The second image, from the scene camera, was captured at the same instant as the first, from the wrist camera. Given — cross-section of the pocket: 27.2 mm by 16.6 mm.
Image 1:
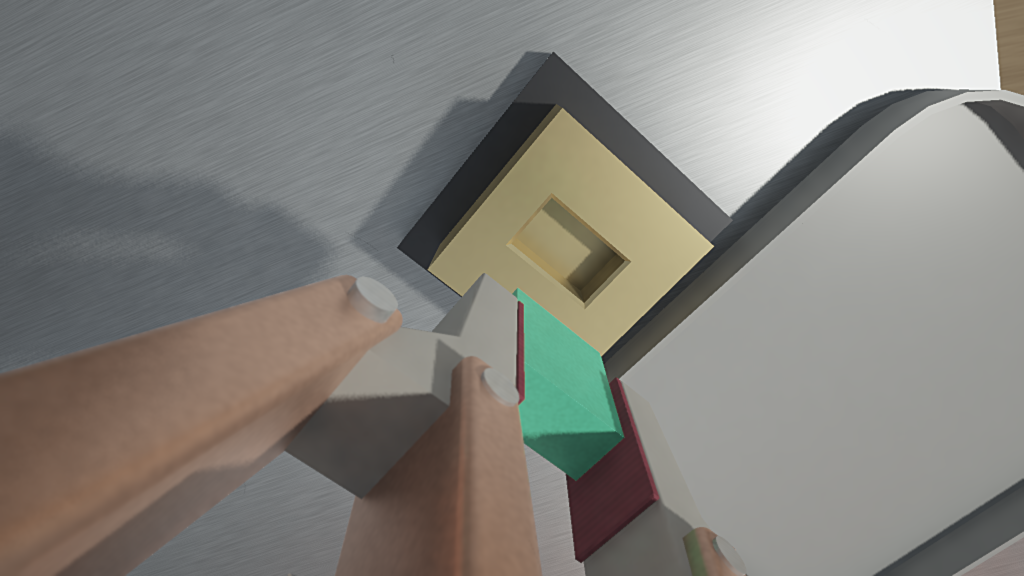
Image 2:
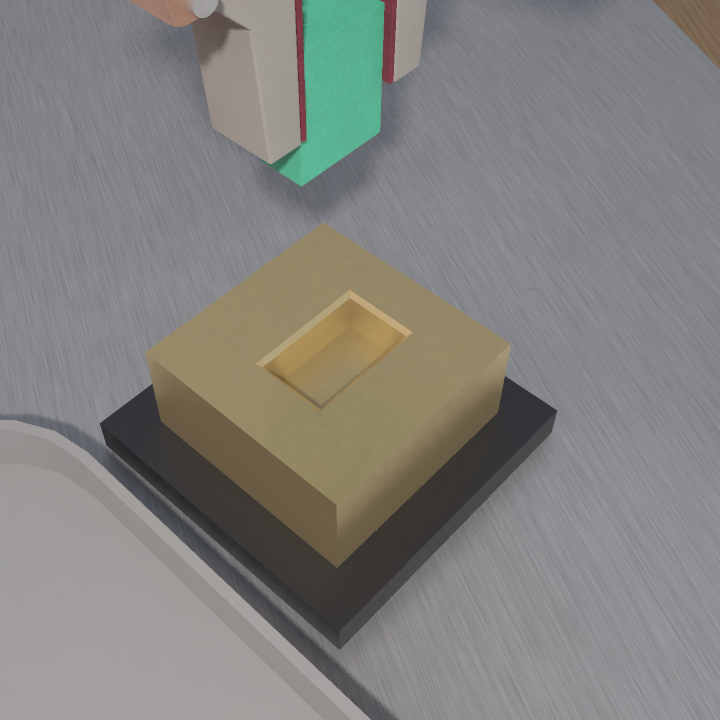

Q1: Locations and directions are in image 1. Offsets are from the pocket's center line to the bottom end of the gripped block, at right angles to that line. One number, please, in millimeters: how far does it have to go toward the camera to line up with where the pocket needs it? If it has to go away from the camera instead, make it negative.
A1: +1 mm
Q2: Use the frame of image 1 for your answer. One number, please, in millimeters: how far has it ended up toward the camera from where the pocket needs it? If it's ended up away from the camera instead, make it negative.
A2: -1 mm
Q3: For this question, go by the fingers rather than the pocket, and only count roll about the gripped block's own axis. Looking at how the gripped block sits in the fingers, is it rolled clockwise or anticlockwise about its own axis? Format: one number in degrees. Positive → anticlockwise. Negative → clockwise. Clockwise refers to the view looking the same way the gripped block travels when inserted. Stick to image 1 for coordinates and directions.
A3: 0
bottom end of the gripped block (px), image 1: (541, 339)
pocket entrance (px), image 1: (568, 253)
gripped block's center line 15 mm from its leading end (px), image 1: (544, 379)
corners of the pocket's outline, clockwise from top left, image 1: (551, 198), (625, 262), (584, 304), (511, 244)
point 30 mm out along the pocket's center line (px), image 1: (580, 293)
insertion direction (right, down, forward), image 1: [0.02, -0.36, 0.93]
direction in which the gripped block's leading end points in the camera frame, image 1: [0.02, -0.36, 0.93]
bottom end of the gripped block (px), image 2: (320, 146)
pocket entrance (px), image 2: (335, 347)
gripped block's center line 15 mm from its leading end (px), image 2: (319, 77)
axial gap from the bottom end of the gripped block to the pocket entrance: 47 mm
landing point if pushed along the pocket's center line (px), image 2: (324, 315)
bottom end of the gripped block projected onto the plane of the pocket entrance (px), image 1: (535, 263)
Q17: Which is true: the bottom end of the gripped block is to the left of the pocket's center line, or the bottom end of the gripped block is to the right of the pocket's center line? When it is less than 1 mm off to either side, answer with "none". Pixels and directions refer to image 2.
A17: left
